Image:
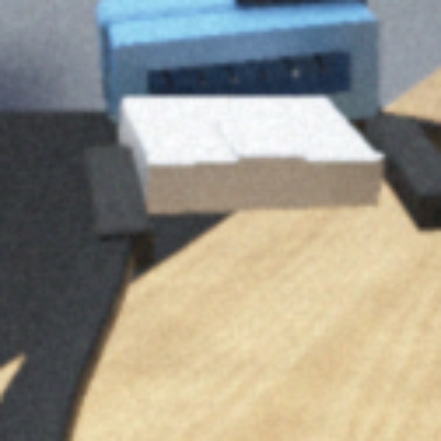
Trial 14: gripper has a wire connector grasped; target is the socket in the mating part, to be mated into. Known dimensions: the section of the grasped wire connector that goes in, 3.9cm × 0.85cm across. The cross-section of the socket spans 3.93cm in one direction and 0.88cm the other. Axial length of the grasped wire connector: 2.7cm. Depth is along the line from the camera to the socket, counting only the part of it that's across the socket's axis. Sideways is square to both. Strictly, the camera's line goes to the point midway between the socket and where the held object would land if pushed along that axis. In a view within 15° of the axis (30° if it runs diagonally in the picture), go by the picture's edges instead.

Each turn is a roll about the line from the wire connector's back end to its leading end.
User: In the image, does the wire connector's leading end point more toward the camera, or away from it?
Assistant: away
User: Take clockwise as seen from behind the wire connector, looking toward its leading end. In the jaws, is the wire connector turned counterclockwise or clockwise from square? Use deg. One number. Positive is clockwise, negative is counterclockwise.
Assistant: 8
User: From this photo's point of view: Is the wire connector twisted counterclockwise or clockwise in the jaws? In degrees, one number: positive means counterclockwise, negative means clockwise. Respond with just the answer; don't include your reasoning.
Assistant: -8
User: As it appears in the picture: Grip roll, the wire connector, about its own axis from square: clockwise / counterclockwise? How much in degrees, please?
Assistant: 8° clockwise
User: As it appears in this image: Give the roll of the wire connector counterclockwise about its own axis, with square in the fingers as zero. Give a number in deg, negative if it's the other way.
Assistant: -8
